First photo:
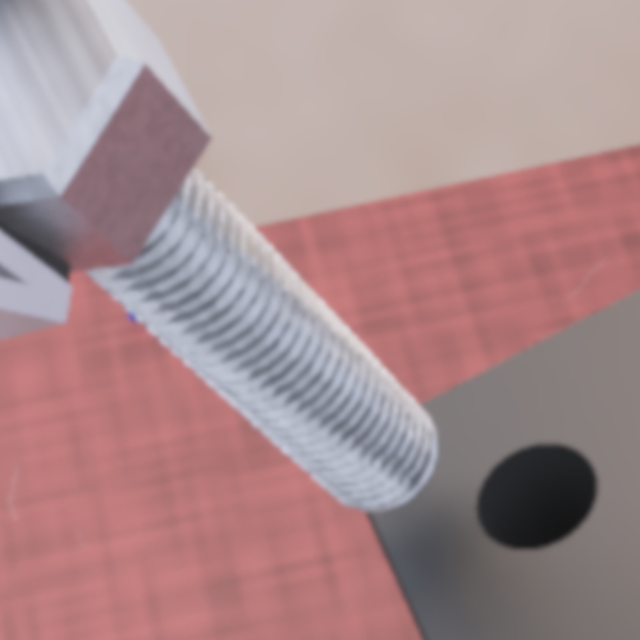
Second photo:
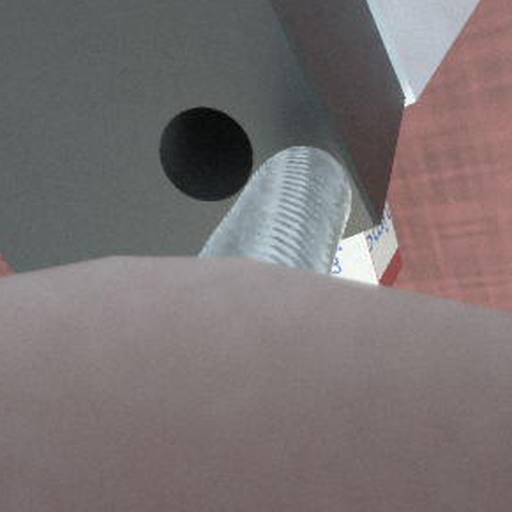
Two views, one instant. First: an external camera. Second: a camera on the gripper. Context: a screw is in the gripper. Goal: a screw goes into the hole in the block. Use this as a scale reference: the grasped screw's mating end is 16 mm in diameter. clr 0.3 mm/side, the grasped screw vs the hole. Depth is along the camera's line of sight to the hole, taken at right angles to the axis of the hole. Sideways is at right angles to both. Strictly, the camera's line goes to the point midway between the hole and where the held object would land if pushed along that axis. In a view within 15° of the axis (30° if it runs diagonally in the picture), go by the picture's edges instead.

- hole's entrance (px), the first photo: [536, 496]
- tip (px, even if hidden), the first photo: [383, 457]
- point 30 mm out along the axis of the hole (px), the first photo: [462, 359]
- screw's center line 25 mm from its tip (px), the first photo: [302, 378]
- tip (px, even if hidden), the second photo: [301, 196]
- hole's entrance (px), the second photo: [205, 156]
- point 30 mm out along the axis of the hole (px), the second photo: [153, 249]
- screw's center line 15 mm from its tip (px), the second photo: [286, 227]
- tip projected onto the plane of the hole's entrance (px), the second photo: [310, 168]
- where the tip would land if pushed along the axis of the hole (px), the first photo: [409, 498]
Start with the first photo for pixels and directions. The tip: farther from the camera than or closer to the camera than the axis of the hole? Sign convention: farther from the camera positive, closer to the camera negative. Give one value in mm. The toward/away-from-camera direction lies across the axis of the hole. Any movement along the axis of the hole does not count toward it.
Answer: +10.4
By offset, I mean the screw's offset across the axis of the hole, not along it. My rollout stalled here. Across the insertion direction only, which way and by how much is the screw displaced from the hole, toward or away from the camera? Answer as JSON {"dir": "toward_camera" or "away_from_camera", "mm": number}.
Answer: {"dir": "away_from_camera", "mm": 10.4}
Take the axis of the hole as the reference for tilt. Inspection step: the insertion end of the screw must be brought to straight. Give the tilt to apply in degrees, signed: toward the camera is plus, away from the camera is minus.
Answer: 9.2°
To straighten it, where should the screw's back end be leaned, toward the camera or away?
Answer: It should be leaned away from the camera.
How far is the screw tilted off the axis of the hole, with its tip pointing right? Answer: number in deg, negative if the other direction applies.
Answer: +6.8
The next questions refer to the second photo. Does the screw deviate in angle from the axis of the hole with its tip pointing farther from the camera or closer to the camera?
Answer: farther
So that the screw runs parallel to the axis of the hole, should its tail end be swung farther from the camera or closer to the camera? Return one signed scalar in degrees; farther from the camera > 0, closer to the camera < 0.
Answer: +10.8
